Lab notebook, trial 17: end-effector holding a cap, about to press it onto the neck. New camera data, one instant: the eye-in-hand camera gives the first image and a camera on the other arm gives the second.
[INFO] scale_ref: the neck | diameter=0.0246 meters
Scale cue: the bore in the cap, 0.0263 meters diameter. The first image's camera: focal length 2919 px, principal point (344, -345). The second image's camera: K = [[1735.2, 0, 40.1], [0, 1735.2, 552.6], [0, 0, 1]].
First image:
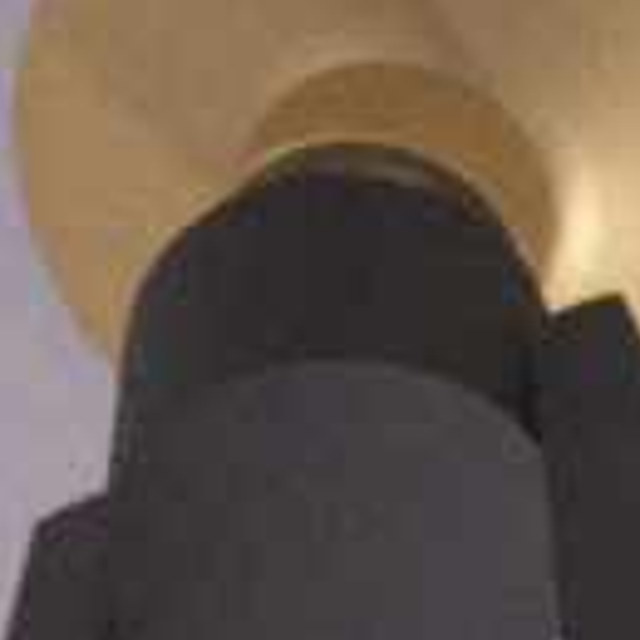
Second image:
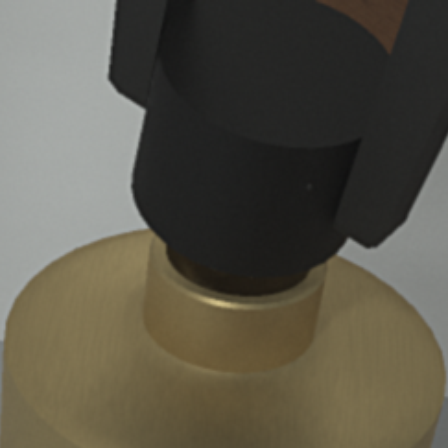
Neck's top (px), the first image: (366, 284)
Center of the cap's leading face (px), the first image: (339, 359)
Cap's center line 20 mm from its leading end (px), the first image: (339, 543)
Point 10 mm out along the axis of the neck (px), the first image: (340, 361)
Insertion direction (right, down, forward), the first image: [0.19, -0.34, 0.92]
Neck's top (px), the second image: (238, 254)
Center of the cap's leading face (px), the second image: (242, 198)
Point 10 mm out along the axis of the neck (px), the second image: (248, 191)
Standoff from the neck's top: 9 mm
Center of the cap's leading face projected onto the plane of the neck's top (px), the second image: (234, 254)
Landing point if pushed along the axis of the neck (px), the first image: (363, 291)
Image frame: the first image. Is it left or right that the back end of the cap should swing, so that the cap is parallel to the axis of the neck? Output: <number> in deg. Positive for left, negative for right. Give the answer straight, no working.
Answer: 11
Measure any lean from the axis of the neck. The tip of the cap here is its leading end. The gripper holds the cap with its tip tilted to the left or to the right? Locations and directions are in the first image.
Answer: The tip is tilted to the left.
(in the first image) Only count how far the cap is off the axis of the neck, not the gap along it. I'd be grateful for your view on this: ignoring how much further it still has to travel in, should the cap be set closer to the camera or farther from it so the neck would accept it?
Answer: closer
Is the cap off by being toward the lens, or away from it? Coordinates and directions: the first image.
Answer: Away from the lens, 1 mm.
